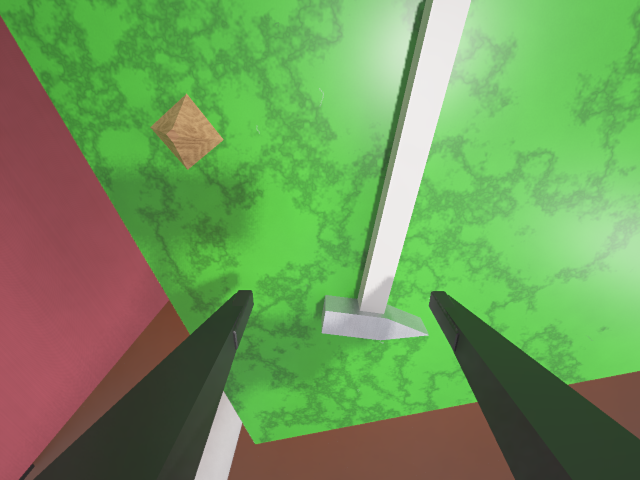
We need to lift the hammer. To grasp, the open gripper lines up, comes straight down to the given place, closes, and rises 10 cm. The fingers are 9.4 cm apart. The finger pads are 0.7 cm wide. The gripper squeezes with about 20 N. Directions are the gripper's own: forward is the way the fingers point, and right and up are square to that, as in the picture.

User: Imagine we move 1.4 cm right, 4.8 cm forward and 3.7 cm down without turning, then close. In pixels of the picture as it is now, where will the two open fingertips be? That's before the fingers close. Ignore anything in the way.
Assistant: [291, 303] and [419, 304]

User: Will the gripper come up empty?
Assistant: No

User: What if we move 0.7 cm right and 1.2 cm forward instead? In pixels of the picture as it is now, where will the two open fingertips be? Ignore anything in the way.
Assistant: [270, 285] and [434, 286]

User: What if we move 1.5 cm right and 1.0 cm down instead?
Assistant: [281, 313] and [453, 314]

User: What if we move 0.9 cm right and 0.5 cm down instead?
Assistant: [270, 306] and [443, 307]

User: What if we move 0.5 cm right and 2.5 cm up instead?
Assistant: [258, 255] and [446, 256]
